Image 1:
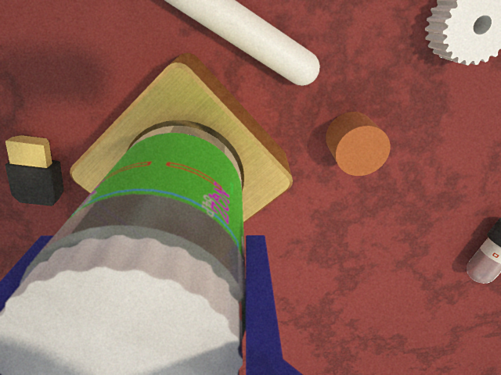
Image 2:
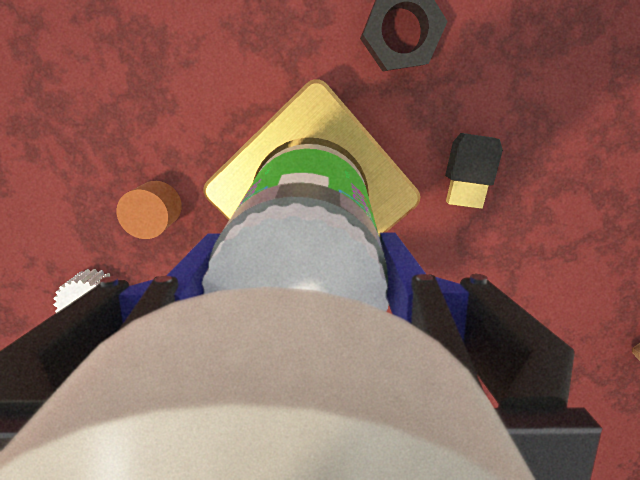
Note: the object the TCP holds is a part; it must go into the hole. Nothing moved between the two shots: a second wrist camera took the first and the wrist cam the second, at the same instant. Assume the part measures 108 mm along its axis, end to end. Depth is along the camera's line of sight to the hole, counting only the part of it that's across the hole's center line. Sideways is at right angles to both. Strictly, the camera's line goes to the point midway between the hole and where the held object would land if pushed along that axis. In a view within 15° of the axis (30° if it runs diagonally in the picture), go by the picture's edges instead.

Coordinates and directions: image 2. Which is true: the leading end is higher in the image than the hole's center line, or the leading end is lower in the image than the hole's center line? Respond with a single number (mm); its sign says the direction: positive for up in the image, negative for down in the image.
-0.6

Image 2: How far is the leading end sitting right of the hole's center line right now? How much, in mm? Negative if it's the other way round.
0.0

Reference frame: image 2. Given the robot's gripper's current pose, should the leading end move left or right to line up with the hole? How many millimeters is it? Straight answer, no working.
0.0 mm

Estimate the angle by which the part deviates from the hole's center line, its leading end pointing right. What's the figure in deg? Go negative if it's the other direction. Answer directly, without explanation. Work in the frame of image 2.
1

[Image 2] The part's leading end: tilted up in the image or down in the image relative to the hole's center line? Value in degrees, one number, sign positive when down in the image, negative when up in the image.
-4

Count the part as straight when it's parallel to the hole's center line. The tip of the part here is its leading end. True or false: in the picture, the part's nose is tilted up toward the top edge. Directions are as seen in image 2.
True
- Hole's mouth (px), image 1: x=184, y=178
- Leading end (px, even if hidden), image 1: x=182, y=182
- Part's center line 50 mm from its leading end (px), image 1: x=165, y=234
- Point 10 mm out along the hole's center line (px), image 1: x=181, y=187
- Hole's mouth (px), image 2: x=310, y=197
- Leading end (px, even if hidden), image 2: x=309, y=200
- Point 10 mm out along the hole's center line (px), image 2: x=309, y=201
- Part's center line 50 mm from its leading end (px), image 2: x=304, y=235
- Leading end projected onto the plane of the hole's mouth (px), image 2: x=310, y=198
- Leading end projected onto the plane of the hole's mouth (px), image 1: x=184, y=177

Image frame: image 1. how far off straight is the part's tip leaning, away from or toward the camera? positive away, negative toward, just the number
+4°

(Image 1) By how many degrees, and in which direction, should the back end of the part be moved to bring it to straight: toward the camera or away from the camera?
4°, away from the camera
